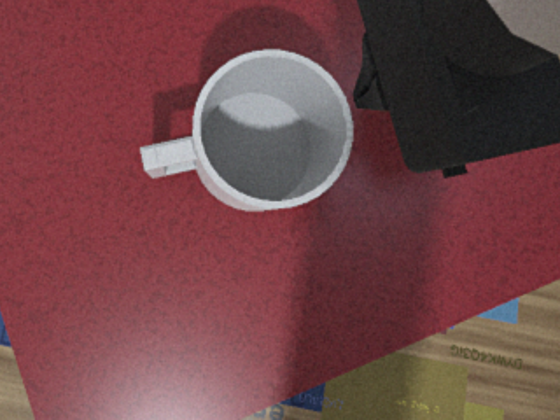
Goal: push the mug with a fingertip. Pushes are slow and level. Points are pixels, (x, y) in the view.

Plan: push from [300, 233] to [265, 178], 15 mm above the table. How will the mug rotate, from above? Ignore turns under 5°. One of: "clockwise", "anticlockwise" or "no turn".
no turn
